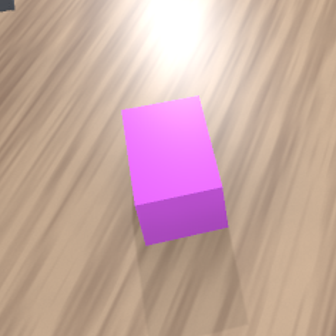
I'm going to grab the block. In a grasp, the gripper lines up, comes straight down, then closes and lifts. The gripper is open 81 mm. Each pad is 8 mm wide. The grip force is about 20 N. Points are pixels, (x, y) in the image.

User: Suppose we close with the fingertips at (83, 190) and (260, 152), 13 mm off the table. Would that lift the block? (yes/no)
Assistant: yes
